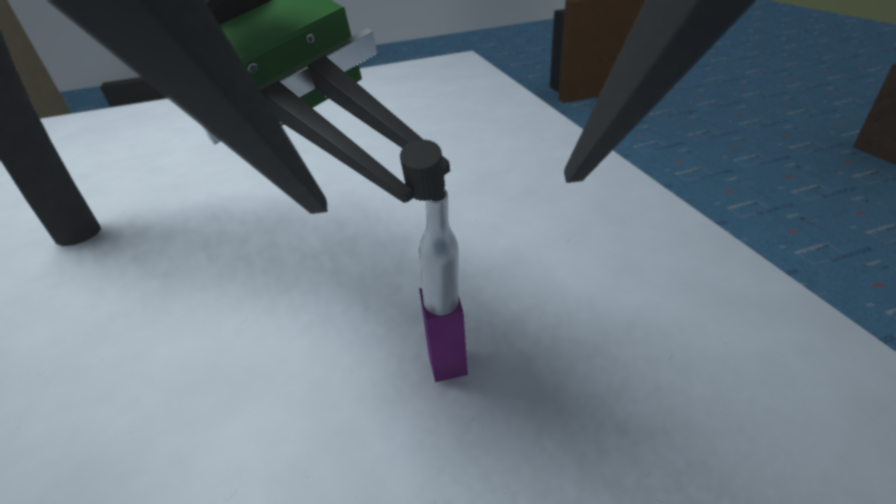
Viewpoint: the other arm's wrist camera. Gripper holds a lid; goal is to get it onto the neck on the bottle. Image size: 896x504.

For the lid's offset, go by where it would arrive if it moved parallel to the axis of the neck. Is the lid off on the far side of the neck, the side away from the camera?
No

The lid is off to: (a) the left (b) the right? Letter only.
a

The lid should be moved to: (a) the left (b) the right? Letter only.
b

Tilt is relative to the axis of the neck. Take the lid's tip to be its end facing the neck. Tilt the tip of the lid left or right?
Left
